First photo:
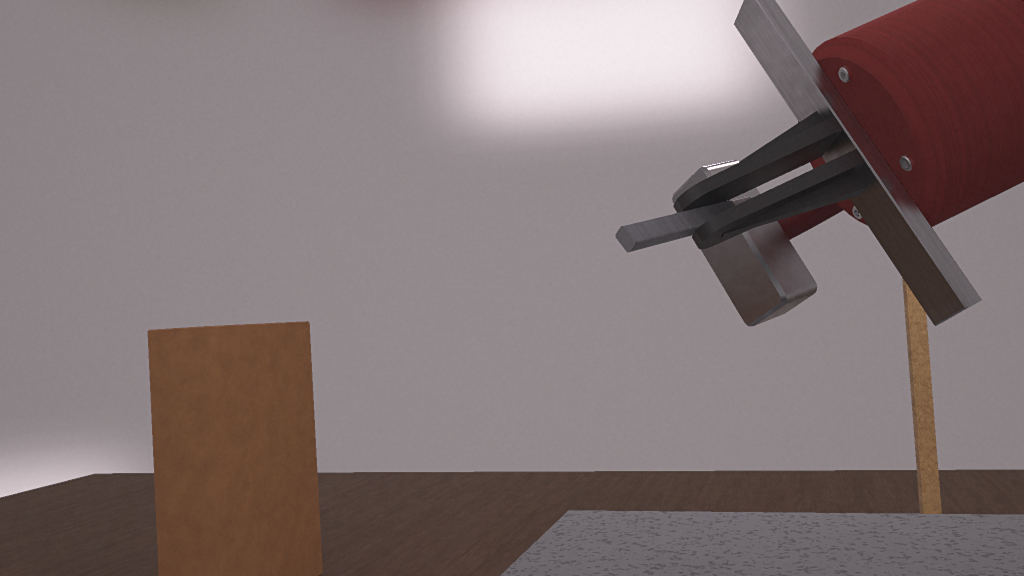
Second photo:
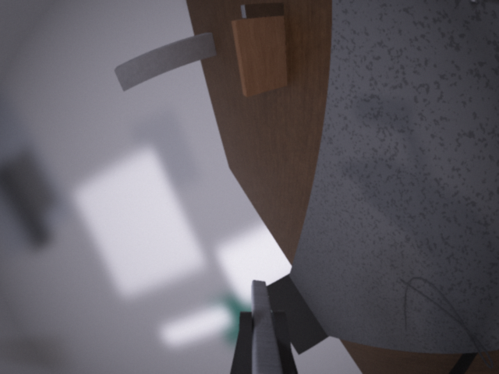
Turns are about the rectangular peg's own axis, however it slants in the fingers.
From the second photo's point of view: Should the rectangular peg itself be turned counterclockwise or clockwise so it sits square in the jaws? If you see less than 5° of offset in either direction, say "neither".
Counterclockwise
